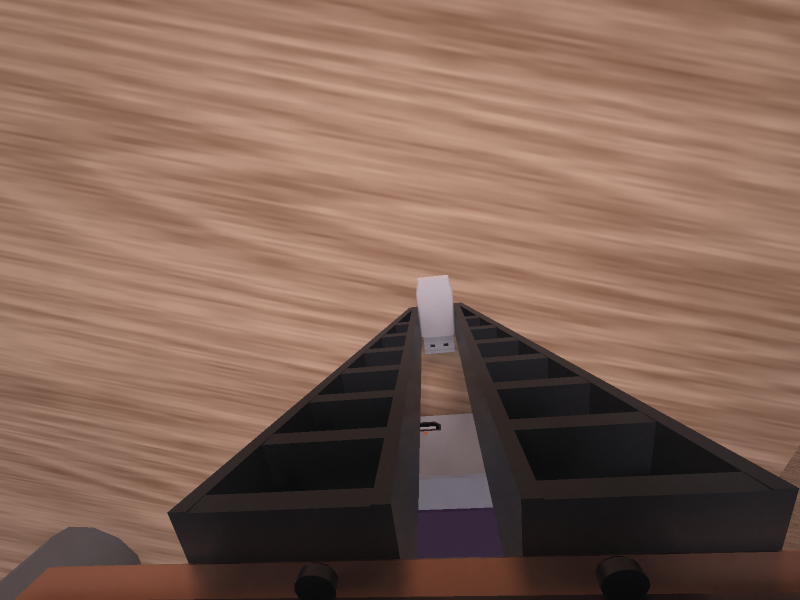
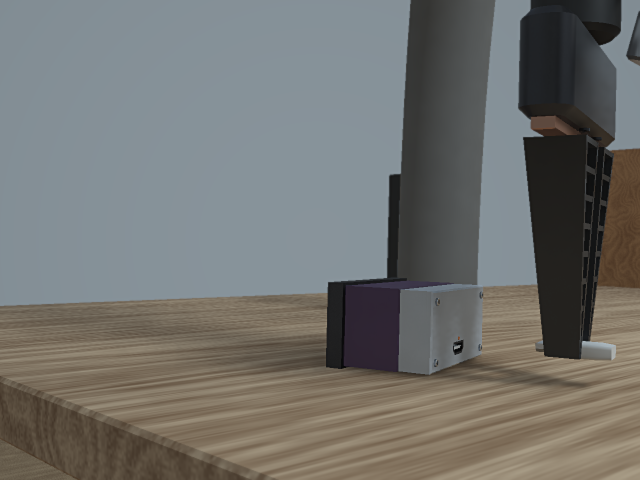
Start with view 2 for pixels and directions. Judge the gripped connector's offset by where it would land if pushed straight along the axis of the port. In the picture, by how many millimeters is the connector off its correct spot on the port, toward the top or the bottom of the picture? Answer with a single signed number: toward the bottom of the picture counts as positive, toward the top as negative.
-5 mm
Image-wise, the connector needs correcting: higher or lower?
Lower
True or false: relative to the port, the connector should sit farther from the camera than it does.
True
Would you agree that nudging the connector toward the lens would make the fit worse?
Yes
